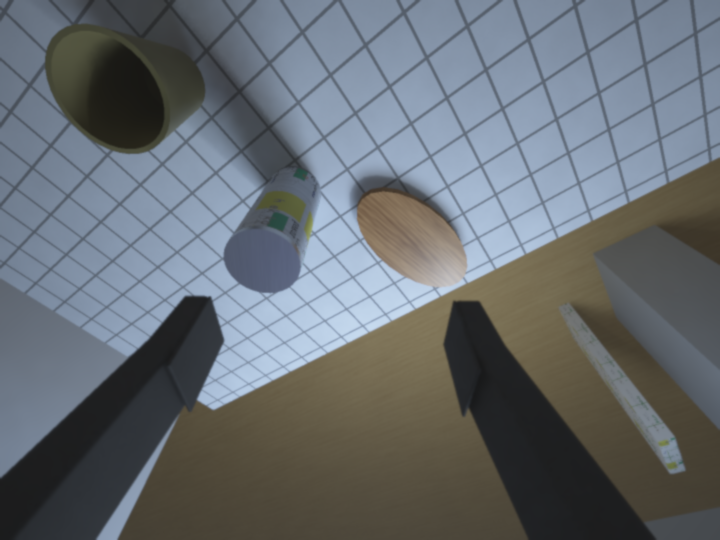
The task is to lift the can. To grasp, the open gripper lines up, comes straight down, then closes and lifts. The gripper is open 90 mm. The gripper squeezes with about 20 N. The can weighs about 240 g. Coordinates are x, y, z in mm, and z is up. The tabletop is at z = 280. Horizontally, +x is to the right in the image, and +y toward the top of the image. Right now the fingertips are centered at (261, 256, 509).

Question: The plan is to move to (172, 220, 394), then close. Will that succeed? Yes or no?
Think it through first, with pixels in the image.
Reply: Open fingertips: (166, 246) and (288, 249)
Their height above the table: 114 mm
Way in: a finger hits the can at (285, 277).
Answer: No
